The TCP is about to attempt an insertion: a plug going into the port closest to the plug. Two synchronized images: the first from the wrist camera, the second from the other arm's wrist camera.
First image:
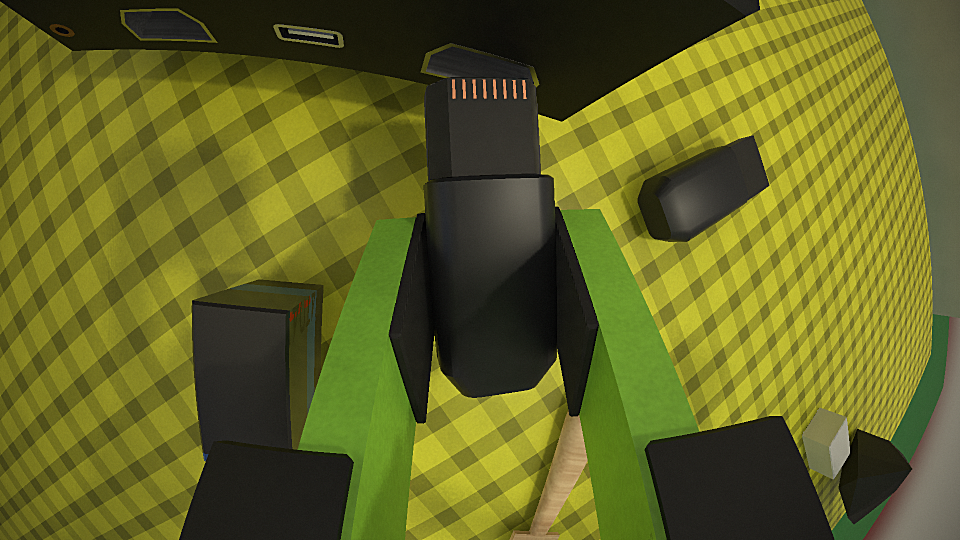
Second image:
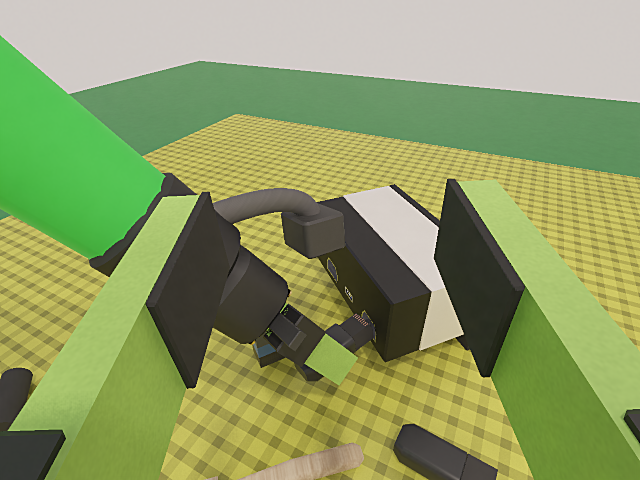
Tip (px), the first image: [481, 86]
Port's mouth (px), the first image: [482, 70]
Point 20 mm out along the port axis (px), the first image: [462, 164]
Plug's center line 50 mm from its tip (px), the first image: [494, 342]
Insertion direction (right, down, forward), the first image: [0.18, -0.98, -0.02]
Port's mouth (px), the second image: [368, 324]
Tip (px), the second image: [363, 324]
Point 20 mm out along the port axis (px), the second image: [344, 332]
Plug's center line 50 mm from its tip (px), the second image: [310, 363]
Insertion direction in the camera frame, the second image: [0.93, -0.23, 0.29]
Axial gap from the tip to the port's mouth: 4.6 mm
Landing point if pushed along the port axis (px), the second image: [368, 322]
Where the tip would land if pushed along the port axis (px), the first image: [485, 65]
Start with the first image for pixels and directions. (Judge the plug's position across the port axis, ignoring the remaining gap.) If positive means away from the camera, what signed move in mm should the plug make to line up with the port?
+2.6 mm
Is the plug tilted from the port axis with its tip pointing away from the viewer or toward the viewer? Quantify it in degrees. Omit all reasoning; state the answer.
Toward, 9 degrees
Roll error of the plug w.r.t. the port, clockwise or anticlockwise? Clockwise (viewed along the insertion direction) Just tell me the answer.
Anticlockwise
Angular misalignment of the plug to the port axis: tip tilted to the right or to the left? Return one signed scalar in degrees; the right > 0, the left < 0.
-14
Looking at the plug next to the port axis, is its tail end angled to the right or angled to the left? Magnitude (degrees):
Right, 14 degrees
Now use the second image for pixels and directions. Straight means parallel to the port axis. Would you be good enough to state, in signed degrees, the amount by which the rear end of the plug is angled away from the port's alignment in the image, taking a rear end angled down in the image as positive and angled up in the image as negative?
+16°
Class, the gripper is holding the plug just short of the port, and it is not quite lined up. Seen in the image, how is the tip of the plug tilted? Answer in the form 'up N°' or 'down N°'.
up 16°
